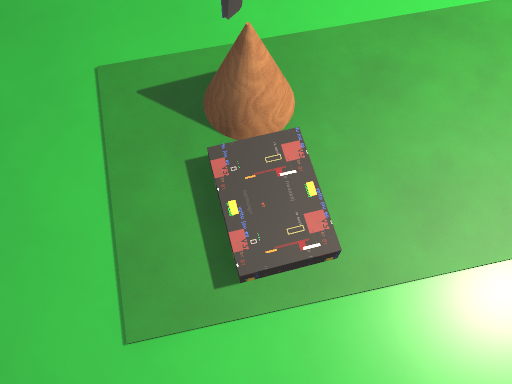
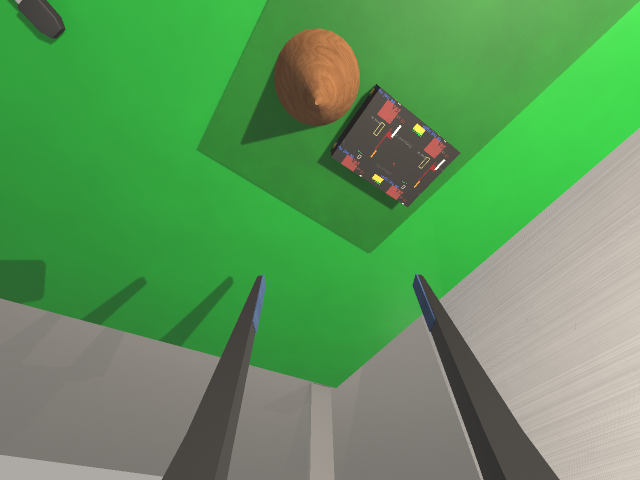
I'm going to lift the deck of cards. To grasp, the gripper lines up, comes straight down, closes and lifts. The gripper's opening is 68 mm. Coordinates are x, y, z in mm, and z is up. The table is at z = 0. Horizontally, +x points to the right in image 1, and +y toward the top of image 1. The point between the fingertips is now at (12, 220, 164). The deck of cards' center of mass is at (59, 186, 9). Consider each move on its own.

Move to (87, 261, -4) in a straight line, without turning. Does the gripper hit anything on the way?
Yes.

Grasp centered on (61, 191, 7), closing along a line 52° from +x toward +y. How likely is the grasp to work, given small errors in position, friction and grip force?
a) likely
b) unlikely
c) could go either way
b

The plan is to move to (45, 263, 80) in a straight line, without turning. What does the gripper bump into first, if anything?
Nothing
